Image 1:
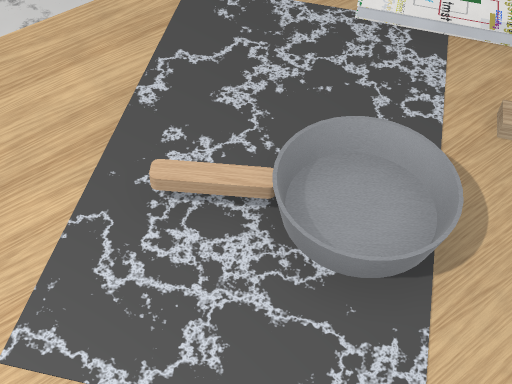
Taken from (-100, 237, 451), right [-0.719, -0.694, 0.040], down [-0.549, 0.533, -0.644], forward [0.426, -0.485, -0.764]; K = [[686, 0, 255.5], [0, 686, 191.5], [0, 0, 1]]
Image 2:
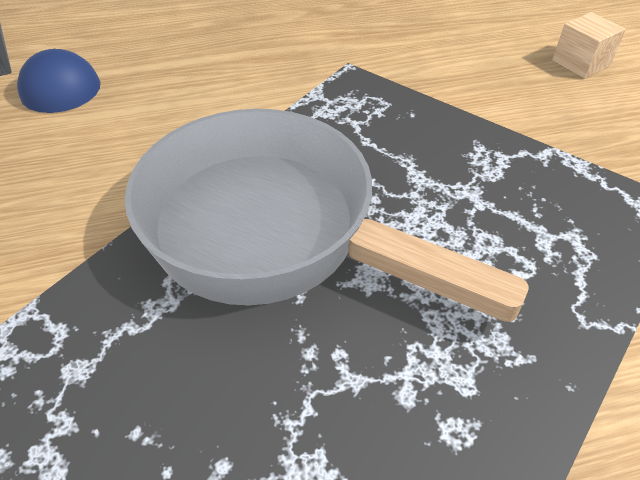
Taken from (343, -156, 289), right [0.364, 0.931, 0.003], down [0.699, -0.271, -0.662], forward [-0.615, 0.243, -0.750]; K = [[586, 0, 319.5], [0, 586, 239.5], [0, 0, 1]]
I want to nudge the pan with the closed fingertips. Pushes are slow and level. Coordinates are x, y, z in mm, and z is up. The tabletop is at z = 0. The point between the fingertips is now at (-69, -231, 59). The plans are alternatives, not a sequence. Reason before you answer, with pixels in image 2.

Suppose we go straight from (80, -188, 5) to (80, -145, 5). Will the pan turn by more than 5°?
Center of mass: (262, 214)
Path: (119, 261) to (186, 242)
The line of the push goes through the center of mass.
That leaves almost no lever to turn it.
Answer: No

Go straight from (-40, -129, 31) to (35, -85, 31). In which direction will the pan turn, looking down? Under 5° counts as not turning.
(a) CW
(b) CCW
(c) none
Center of mass: (262, 214)
Path: (166, 100) to (252, 147)
Looking along the push, its line passes 30 mm left of the center of mass.
Pushing on the left turns it clockwise.
Answer: a

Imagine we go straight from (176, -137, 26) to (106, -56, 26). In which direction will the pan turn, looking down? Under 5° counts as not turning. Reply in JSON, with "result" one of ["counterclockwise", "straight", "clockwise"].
Center of mass: (262, 214)
Path: (237, 341) to (330, 211)
Looking along the push, its line passes 44 mm right of the center of mass.
Pushing on the right turns it counterclockwise.
Answer: {"result": "counterclockwise"}
